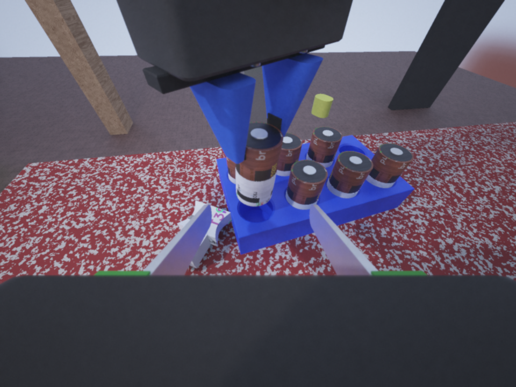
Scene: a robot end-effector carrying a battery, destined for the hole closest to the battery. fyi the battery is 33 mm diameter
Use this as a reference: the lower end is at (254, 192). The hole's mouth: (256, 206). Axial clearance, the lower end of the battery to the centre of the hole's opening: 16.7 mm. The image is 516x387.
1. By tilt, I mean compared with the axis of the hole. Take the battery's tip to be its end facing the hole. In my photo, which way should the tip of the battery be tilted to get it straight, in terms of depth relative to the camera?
Toward the camera
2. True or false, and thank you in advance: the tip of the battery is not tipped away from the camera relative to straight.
False
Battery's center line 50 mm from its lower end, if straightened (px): (254, 145)
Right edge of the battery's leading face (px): (271, 192)
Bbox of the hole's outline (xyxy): [239, 194, 273, 221]
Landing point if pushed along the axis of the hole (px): (254, 203)
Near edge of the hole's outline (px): (256, 221)
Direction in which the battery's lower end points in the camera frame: [-0.08, 0.62, 0.78]
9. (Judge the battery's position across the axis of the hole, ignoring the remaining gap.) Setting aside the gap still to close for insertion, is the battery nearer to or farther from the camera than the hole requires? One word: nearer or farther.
farther
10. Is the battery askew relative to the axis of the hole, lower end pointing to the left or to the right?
Left
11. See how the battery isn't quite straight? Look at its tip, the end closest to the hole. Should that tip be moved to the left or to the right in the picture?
Right
